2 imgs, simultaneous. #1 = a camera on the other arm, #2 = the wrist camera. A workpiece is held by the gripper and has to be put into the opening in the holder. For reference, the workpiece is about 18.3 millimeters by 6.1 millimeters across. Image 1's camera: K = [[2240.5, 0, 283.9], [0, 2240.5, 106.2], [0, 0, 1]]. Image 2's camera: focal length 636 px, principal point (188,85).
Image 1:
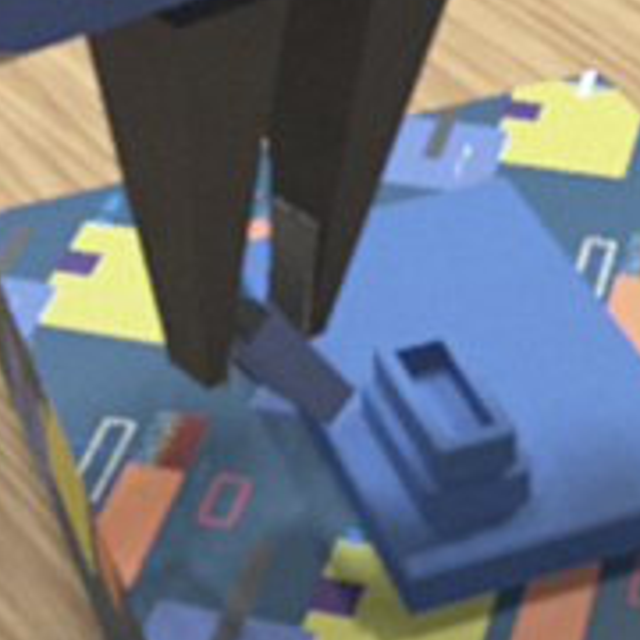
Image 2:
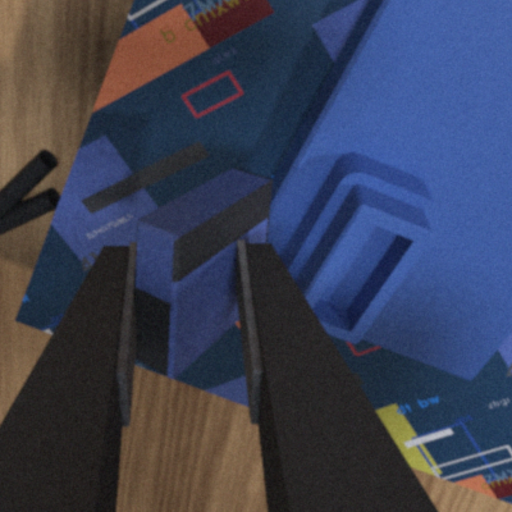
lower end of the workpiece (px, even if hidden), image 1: (302,385)
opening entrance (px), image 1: (443,386)
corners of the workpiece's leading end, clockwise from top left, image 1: (274,348), (354,393), (331,424), (252,377)
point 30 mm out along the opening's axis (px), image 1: (444,210)
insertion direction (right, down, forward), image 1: [0.04, 0.83, 0.55]
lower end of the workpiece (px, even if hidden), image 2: (249,232)
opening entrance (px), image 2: (358,279)
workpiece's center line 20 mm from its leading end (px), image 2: (163,294)
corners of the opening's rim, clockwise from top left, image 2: (367,222), (414,240), (350,332), (308,316)
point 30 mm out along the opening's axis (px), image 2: (400,469)
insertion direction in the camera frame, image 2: [0.10, -0.40, 0.91]
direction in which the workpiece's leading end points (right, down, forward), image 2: [0.58, -0.18, 0.79]
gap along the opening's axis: 4 mm
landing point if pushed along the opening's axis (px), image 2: (250,216)
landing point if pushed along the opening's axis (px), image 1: (303,406)
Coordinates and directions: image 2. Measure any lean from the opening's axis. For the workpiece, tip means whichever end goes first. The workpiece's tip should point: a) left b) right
a
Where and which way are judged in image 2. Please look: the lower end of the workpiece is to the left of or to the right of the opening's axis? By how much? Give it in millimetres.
left, 15 mm
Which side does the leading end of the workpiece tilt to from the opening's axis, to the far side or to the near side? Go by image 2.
far side
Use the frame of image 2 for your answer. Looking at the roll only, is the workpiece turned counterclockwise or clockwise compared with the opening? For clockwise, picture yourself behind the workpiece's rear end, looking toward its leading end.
counterclockwise
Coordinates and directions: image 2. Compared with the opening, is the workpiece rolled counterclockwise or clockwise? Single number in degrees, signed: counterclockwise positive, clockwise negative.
22
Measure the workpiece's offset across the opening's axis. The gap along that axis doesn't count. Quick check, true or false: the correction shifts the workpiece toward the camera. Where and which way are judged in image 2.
False
